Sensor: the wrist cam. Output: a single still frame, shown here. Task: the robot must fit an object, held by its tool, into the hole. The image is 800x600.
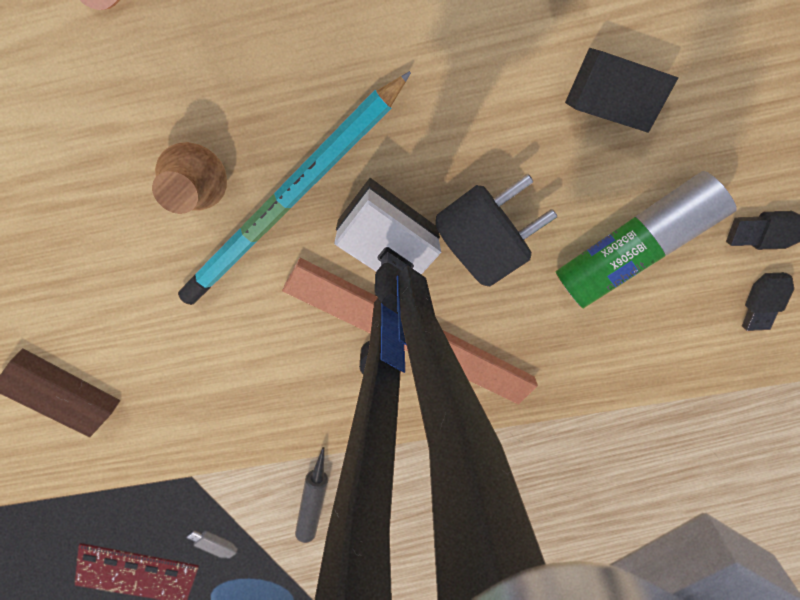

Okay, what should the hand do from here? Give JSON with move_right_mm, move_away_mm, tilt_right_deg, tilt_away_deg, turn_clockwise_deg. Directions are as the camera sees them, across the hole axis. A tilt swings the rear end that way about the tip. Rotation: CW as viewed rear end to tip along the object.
{"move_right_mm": -0.2, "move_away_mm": -0.2, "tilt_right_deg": 0, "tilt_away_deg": 0, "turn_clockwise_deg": 0}
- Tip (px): [396, 263]
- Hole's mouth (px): [395, 261]
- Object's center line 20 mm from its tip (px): [396, 290]
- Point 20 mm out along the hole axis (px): [396, 287]
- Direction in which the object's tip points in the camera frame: [-0.02, -0.54, 0.84]
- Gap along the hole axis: 1.1 mm
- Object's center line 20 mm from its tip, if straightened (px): [396, 289]
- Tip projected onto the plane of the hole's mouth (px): [396, 262]
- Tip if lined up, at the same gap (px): [395, 263]
